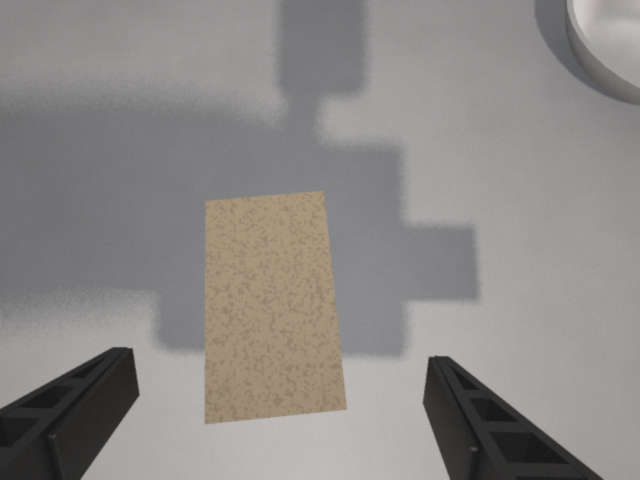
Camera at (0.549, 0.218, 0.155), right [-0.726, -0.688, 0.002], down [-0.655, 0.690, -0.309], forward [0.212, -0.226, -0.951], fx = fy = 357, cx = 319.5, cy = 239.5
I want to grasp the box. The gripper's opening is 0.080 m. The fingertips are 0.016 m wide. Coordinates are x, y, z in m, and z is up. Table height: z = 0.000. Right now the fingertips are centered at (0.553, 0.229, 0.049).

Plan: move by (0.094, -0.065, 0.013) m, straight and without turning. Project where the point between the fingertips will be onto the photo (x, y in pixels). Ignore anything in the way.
(220, 25)

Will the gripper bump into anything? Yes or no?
No

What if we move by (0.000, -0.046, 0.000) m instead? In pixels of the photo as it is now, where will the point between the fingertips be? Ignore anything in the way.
(386, 260)

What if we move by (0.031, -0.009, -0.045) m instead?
(254, 298)

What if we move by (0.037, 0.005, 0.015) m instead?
(158, 287)

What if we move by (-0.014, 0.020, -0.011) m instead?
(268, 464)
